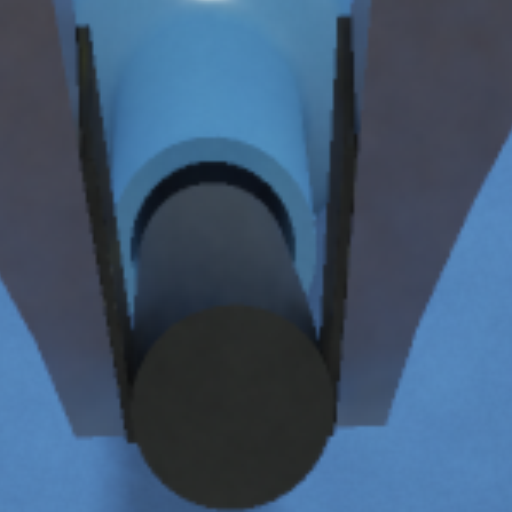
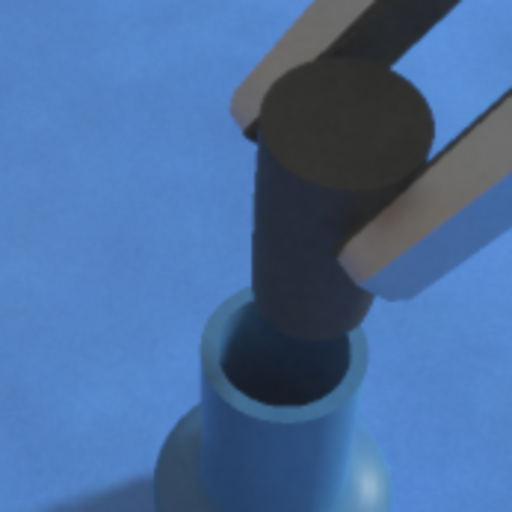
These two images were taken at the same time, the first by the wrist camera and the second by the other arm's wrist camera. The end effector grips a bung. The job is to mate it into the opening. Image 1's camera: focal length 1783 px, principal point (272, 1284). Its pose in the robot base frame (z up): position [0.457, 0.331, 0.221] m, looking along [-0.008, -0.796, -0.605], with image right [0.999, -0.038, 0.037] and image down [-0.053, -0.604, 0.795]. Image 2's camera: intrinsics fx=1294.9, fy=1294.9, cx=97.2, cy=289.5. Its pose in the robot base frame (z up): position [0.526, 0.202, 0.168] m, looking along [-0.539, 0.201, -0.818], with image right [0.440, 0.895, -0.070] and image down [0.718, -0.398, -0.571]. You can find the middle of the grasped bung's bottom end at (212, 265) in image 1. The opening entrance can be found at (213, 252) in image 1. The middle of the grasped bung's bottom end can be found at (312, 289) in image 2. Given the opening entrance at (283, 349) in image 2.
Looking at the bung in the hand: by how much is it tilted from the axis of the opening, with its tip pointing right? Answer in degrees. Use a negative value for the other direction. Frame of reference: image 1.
-2
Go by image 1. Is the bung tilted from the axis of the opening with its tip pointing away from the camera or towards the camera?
away
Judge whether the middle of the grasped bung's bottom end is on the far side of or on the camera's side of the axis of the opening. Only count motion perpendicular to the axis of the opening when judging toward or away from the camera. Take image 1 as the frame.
camera's side
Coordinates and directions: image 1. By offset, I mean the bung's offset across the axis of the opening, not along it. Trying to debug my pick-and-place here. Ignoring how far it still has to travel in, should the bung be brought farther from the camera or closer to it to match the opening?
Farther
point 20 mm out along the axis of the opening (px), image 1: (217, 347)
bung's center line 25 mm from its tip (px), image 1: (229, 386)
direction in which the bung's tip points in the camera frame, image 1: [-0.08, -0.77, 0.63]
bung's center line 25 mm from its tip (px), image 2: (340, 152)
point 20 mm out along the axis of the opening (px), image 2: (292, 253)
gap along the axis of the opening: 10.7 mm
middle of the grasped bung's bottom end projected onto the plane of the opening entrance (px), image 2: (306, 338)
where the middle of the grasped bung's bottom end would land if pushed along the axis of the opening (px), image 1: (210, 216)
